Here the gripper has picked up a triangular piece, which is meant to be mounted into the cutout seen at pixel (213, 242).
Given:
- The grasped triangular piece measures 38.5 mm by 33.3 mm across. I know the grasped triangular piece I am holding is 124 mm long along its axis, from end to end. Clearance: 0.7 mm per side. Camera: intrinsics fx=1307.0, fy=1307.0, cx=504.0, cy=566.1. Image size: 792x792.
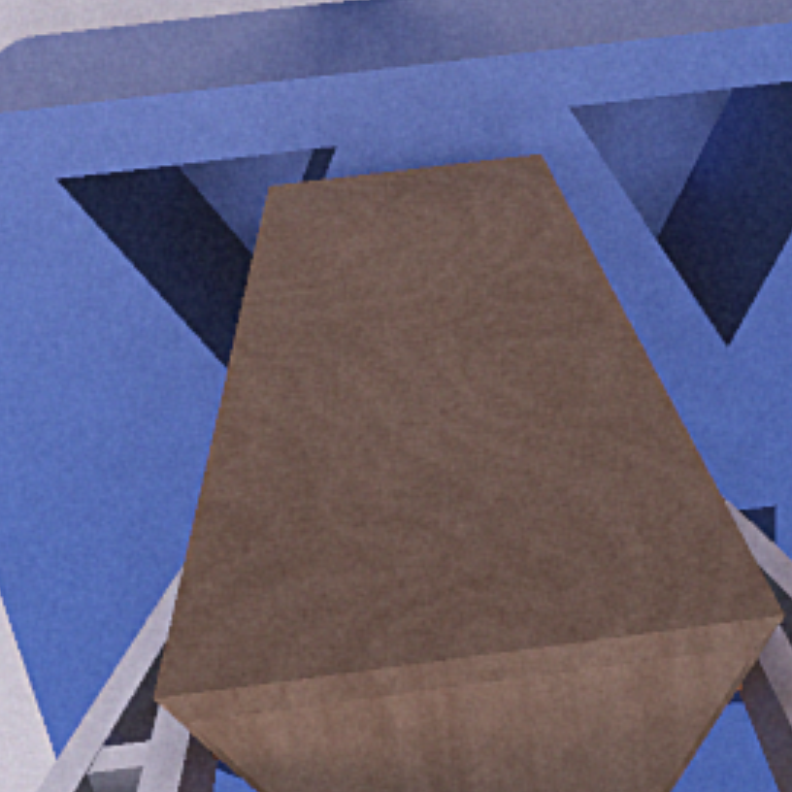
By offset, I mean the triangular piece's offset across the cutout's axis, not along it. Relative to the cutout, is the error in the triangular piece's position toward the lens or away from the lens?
Toward the lens

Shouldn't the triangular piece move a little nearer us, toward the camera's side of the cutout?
No

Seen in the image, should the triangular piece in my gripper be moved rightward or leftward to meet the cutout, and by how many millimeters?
Leftward, 29.2 mm
